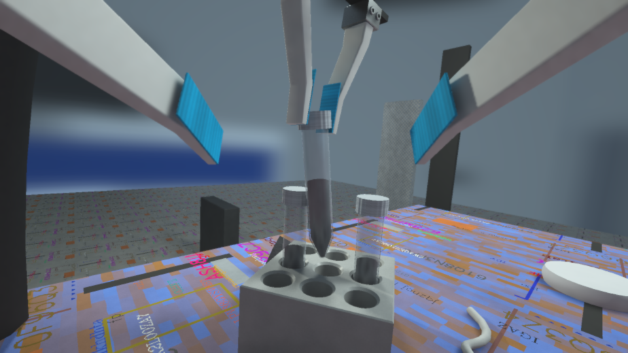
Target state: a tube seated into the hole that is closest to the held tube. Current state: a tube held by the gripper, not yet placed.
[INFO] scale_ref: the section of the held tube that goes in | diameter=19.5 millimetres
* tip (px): (322, 256)
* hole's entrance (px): (328, 268)
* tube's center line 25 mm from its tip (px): (320, 228)
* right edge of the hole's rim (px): (341, 270)
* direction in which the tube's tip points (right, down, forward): [0.06, 0.97, 0.23]
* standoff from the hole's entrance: 10.6 mm
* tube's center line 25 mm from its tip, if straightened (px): (324, 227)
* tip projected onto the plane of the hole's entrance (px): (321, 269)

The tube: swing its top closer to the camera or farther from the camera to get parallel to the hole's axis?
farther

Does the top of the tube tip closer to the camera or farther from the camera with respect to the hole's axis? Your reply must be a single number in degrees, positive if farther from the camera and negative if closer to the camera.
-7

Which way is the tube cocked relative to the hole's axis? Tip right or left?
right

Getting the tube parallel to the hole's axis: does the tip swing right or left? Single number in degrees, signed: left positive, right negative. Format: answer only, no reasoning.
7

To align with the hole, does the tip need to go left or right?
right

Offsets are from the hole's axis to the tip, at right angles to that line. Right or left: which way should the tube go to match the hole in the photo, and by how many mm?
Right, 5.5 mm

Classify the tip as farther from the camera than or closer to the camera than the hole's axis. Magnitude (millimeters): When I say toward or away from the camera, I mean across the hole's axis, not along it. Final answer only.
1.6 mm closer
